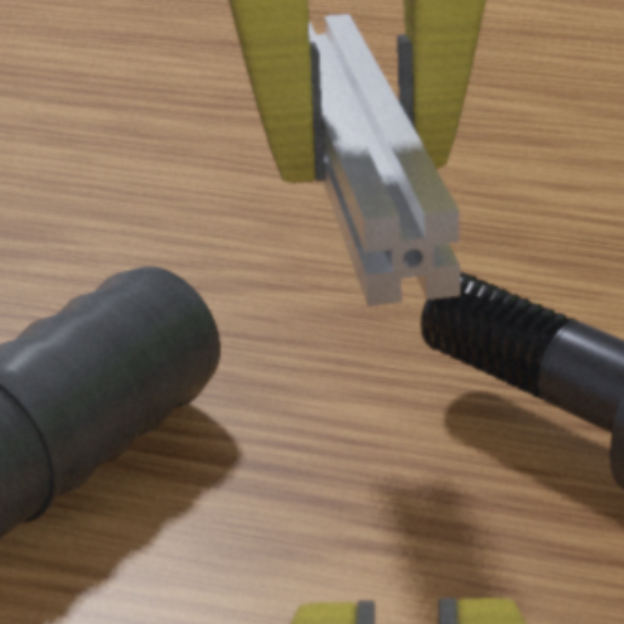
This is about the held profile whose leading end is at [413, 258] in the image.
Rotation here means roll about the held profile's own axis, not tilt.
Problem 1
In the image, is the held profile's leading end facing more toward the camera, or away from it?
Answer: Toward
